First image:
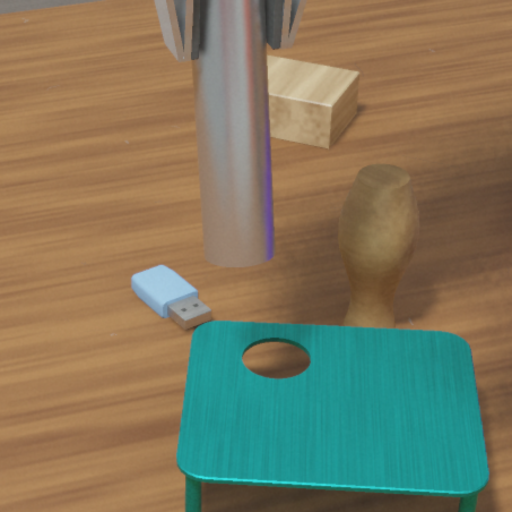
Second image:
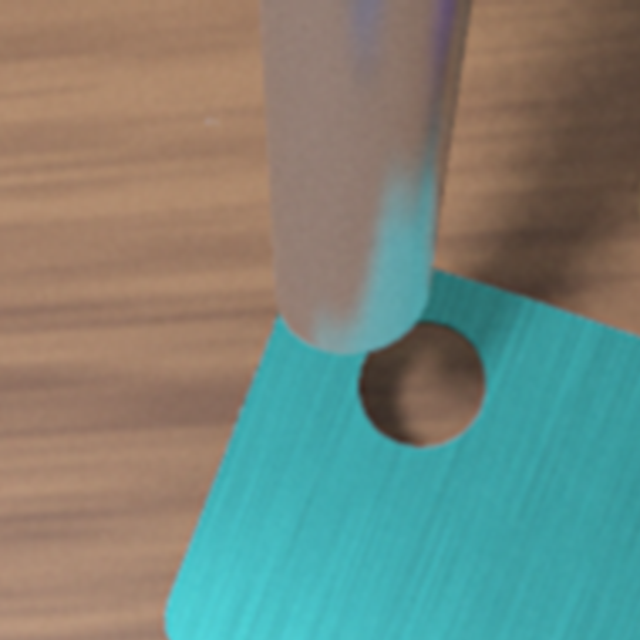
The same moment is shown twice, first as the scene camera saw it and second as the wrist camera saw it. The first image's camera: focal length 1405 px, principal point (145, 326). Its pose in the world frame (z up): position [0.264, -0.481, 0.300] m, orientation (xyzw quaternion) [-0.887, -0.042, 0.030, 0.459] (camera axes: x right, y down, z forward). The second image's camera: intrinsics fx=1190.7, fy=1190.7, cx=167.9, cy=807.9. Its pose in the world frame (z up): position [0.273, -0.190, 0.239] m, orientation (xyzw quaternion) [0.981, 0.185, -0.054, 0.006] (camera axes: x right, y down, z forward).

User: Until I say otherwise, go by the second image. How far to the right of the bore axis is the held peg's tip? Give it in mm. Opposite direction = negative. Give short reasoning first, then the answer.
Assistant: Tip at (351, 283), bore at (421, 383)
Gap along the axis ≈ 43.2 mm
Pushed straight in, it lands at (340, 392)
Its miss has a component of 77.9 px left
Scale that way ≈ 5.71 px/mm
Offset = 77.9 / 5.71 = 13.6 mm
Answer: -13.6

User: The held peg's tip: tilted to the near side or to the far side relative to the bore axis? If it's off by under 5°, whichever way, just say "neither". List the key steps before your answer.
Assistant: If it were straight, the held peg would be seen about 24° from end-on
It's seen about 35° from end-on
Its rear end leans 35 - 24 = 11° to the far side, so its tip points to the near side
Answer: Near side

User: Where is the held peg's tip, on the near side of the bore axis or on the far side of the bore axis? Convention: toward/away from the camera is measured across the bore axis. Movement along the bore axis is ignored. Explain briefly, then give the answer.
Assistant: The second image: tip at (351, 283), bore at (421, 383)
The first image: tip at (239, 253), bore at (276, 357)
Let g be the gap along the axis, d the offset away from the second image's camera, and s the offset to the right in the second image
s ≈ -13.6 mm
In the second image it looks 10.7 mm out along the axis: 0.35 g + 0.93 d + 0.08 s = 10.7
In the first image it looks 31.1 mm out along the axis: 0.8 g + 0.58 d + 0.11 s = 31.1
Solving: g = 43.4 mm, d = -3.7 mm
Answer: Near side
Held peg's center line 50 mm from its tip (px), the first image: (231, 93)
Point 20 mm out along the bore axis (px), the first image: (278, 307)
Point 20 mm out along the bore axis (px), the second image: (434, 338)
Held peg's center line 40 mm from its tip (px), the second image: (362, 51)
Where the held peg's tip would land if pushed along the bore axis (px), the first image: (236, 366)
